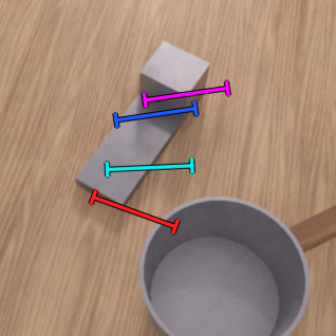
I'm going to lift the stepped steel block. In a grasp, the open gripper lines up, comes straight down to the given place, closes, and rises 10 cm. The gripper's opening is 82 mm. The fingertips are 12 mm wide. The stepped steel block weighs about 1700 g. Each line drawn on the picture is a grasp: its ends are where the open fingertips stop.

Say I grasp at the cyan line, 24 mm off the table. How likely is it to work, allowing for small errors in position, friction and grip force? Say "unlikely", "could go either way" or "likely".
unlikely
